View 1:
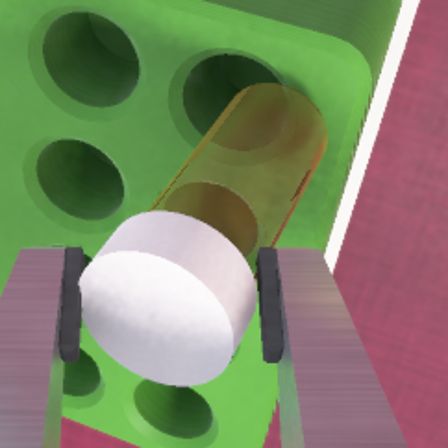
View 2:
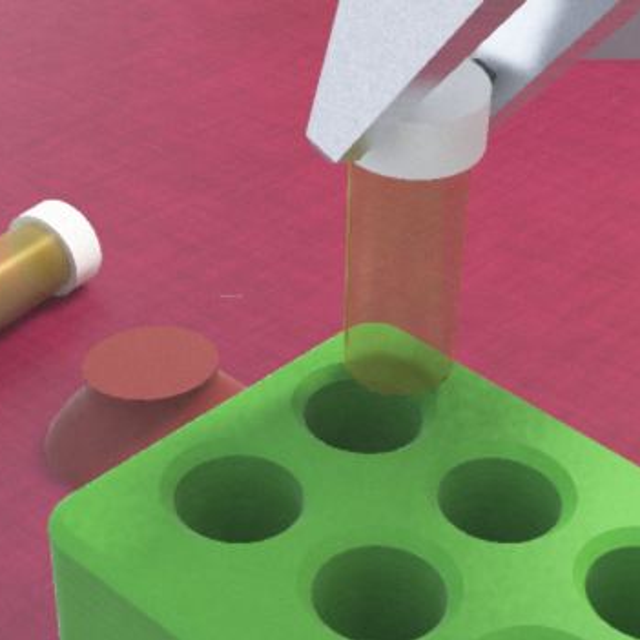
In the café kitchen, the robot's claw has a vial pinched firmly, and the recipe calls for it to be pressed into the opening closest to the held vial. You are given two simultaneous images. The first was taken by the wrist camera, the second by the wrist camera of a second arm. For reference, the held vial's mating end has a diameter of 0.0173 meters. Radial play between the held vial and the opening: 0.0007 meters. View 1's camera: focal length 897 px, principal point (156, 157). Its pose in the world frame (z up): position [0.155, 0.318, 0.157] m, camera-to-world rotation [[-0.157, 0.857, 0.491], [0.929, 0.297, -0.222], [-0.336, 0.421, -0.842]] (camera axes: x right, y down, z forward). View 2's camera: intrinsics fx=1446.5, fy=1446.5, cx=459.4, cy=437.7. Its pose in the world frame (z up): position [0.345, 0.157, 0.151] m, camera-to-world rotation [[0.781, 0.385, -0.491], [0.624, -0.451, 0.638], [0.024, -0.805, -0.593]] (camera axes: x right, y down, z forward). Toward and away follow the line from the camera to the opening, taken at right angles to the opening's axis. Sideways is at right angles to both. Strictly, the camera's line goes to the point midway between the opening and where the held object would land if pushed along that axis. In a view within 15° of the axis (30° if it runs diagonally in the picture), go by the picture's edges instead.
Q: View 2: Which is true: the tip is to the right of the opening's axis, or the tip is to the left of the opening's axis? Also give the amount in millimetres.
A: 5 mm right

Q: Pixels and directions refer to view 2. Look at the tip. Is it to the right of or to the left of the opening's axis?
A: right

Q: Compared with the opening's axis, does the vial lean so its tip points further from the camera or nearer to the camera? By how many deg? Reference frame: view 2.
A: 3° further

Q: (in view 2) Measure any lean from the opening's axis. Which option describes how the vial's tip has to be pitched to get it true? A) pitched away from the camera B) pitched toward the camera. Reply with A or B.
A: B

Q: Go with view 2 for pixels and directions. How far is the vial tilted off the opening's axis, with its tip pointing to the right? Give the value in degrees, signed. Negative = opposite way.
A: 2

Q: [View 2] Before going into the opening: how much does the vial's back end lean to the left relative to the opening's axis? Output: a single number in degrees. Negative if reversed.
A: 2

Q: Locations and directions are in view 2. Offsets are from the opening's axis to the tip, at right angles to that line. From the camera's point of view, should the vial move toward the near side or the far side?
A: Toward the near side.

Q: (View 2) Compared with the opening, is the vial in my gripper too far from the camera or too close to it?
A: It's too far from the camera.
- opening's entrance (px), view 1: (231, 109)
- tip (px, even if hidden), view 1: (277, 127)
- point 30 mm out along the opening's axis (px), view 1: (171, 207)
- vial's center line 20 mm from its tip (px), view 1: (236, 192)
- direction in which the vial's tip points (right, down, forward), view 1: [0.41, -0.50, 0.77]
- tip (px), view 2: (397, 363)
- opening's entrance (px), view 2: (364, 405)
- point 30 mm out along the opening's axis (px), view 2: (378, 242)
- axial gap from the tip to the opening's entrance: 3 mm
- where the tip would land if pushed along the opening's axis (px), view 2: (396, 378)
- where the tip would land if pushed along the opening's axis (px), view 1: (281, 119)
